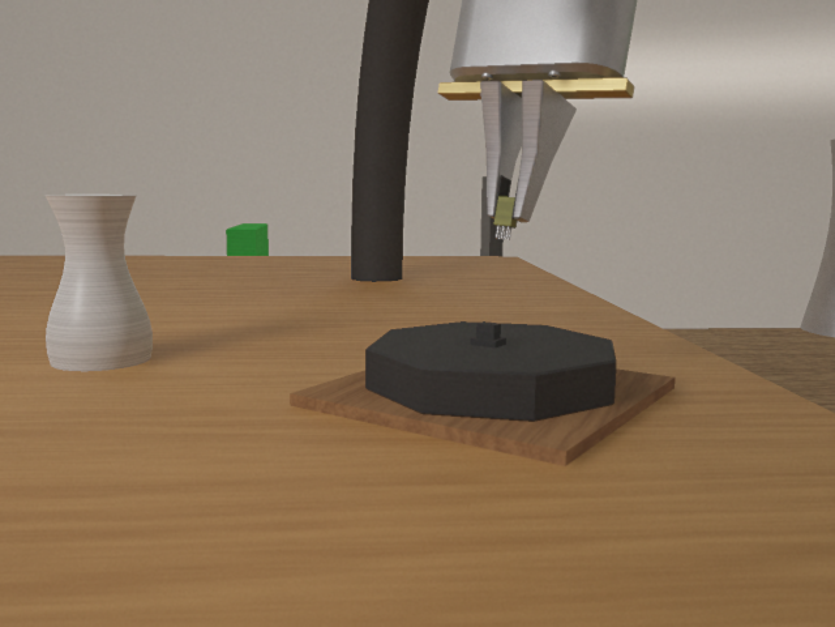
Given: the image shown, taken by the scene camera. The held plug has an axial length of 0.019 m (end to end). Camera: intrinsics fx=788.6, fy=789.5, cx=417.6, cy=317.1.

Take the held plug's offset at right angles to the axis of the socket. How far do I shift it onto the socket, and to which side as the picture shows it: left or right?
5.5 mm to the left

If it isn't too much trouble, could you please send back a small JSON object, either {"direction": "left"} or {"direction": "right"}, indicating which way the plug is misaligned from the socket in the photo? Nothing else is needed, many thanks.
{"direction": "right"}

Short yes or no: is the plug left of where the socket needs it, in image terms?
No

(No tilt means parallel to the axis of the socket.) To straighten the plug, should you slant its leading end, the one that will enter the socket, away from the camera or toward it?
away

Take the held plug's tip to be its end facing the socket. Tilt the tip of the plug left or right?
Right

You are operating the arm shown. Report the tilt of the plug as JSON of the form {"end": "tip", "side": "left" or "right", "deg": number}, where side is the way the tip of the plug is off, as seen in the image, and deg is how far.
{"end": "tip", "side": "left", "deg": 8}
